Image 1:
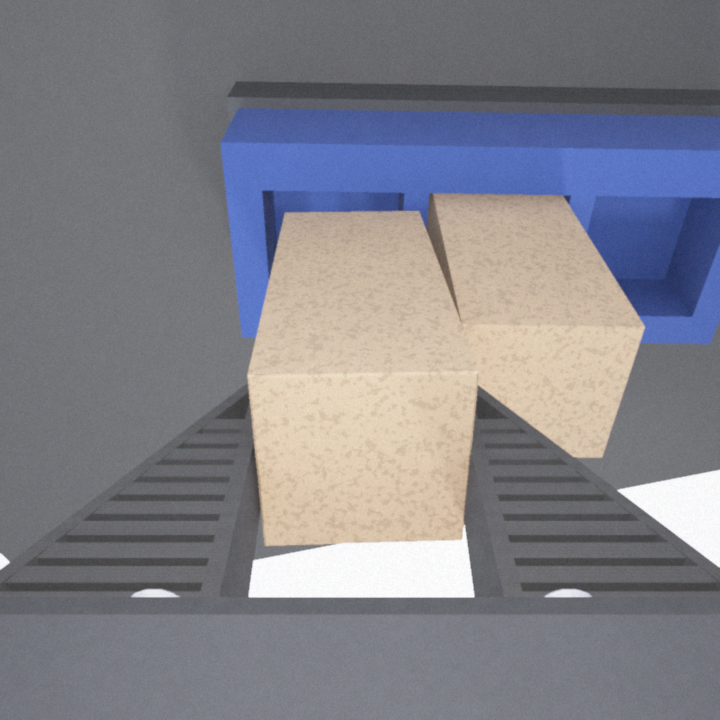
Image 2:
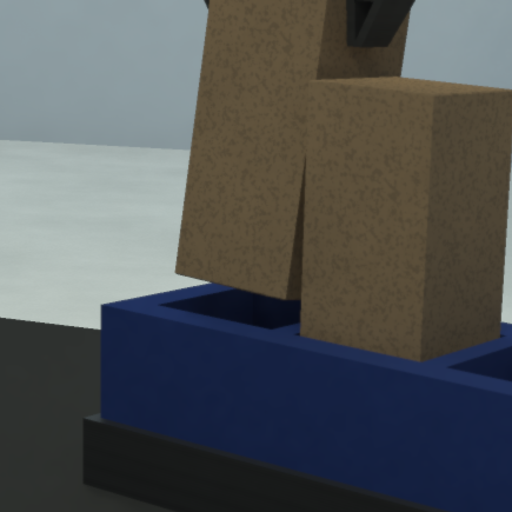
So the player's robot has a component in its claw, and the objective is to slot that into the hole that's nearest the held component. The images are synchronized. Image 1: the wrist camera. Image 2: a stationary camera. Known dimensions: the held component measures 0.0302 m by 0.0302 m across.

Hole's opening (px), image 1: (333, 255)
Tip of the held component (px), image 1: (352, 273)
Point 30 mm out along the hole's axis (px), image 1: (328, 324)
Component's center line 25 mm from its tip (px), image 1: (355, 320)
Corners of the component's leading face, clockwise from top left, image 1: (284, 212), (418, 210), (413, 329), (292, 331)
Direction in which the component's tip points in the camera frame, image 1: [-0.03, -0.48, 0.87]
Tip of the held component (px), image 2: (273, 286)
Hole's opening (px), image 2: (261, 306)
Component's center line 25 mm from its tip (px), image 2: (288, 172)
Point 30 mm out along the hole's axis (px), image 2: (265, 171)
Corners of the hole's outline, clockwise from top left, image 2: (156, 304), (253, 285), (364, 307), (271, 329)
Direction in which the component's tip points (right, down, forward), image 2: [-0.16, 0.98, 0.13]
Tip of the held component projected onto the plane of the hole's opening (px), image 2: (272, 310)
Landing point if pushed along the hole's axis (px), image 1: (352, 262)
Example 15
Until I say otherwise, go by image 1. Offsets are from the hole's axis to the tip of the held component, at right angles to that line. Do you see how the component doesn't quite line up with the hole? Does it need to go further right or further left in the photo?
It needs to go further left.
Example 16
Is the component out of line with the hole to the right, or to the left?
right
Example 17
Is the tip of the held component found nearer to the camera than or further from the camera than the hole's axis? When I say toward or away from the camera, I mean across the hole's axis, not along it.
Further
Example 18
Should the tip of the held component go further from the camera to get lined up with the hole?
No
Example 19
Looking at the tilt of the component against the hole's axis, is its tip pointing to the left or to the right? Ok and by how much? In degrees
1.5 degrees left
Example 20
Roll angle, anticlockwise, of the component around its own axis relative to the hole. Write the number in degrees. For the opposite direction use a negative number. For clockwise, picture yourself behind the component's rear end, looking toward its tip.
1.0
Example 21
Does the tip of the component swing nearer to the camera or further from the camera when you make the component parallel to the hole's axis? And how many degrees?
7.3 degrees nearer
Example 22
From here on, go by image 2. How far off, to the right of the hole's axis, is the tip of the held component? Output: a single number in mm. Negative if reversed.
2
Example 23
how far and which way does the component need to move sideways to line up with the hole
2 mm left
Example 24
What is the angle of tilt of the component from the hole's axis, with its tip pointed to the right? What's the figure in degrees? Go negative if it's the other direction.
-6.0
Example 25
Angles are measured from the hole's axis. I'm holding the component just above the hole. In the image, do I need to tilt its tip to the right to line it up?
Yes
